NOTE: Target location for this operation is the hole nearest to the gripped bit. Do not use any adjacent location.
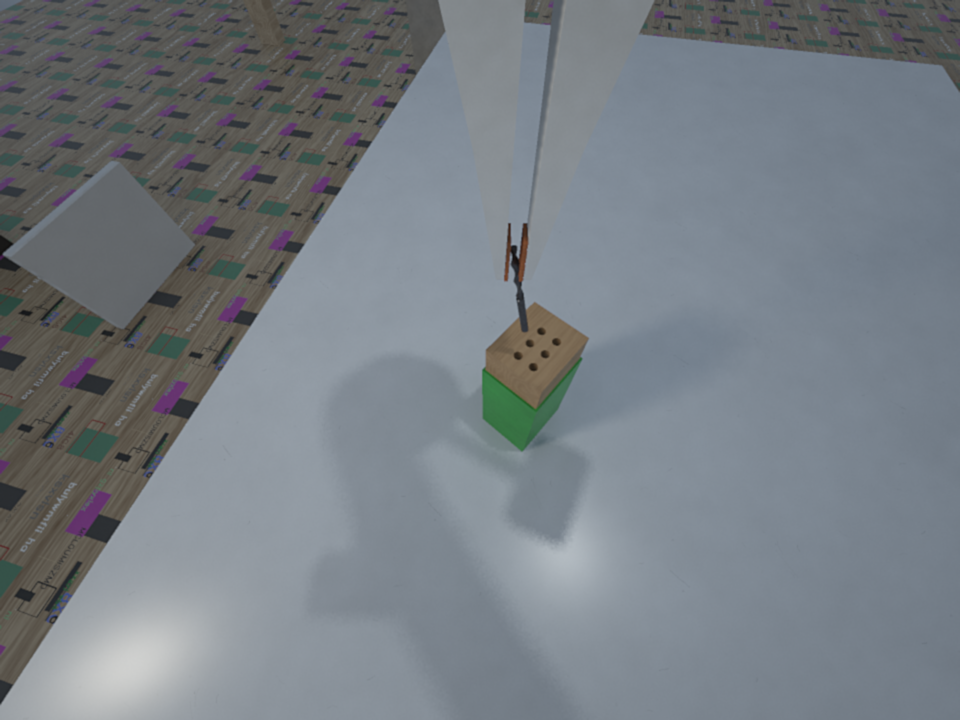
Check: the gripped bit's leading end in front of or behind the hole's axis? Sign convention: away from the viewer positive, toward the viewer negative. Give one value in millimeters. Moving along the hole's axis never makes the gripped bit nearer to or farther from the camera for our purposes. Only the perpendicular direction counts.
2.2
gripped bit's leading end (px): [524, 329]
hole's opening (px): [518, 355]
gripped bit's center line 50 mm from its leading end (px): [514, 259]
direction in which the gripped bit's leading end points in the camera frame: [0.19, 0.52, 0.84]
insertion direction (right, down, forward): [0.01, 0.48, 0.88]
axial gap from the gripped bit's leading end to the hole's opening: 24.6 mm
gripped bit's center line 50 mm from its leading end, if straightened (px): [536, 263]
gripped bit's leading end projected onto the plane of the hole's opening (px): [520, 352]
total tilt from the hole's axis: 11°
